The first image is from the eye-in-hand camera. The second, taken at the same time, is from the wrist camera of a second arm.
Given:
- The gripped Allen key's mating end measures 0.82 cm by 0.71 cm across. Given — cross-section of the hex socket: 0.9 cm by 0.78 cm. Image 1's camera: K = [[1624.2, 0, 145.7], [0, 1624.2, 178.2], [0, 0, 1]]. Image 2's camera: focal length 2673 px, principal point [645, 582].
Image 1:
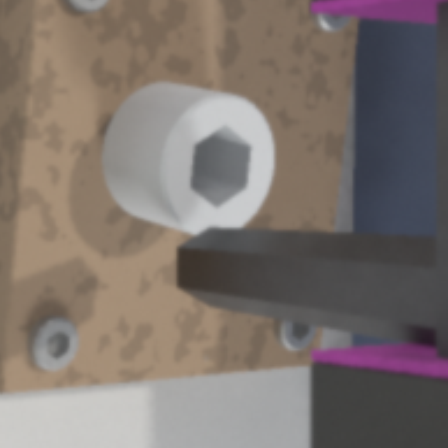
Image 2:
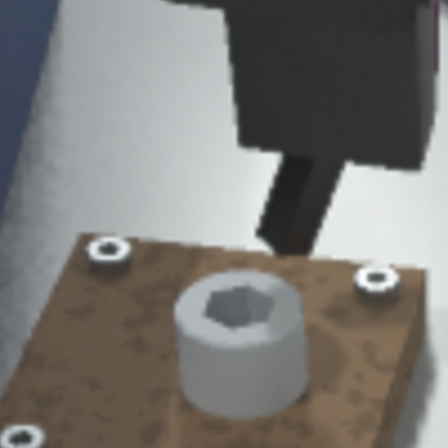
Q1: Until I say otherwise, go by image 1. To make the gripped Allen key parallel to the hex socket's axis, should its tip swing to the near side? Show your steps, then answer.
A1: Tip at [207, 266]
30 mm back along its center line: [328, 280]
If it were straight, that would be at [419, 336]
The difference has a component of 85.9 px to the near side
At about 8.1 px/mm, that's 85.9 / 8.1 = 10.6 mm
Its back end leans asin(10.6 / 30) = 21° that way, so its tip points to the far side
=> Yes

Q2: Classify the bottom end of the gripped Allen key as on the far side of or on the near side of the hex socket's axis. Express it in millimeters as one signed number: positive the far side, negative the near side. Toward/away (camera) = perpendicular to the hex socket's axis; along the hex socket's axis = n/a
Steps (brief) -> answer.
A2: Image 1: tip at [207, 266], hex socket at [221, 166]
Image 2: tip at [285, 235], hex socket at [239, 306]
Let g be the gap along the axis, d the offset away from image 1's camera, and s the offset downward in image 1
s ≈ 10.3 mm
In image 1 it looks 1.2 mm out along the axis: 0.64 g + 0.77 d - 0.04 s = 1.2
In image 2 it looks 6.2 mm across the axis (right is positive): -0.87 d + 0.49 s = 6.2
Solving: g = 4.1 mm, d = -1.3 mm
=> -1.3

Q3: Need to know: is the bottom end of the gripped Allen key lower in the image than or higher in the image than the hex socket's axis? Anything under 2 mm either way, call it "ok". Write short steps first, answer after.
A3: Tip at [207, 266], hex socket at [221, 166]
Gap along the axis ≈ 4.0 mm
Pushed straight in, it lands at [184, 258]
Its miss has a component of 98.7 px toward the bottom of the picture
Scale that way ≈ 9.58 px/mm
Offset = 98.7 / 9.58 = 10.3 mm
=> Lower
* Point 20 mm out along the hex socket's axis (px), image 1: [352, 199]
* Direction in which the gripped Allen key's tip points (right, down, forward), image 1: [-0.30, 0.01, 0.95]
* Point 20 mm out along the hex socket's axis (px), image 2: [228, 165]
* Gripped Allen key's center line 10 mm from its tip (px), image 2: [305, 180]
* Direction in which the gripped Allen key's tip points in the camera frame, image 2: [-0.34, 0.54, 0.77]
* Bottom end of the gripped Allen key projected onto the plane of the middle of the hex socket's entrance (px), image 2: [287, 262]

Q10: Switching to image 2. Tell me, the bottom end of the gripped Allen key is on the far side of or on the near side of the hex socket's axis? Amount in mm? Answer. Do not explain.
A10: Far side, 8.4 mm

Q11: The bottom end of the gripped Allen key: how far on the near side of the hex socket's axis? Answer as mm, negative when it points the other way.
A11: -8.4
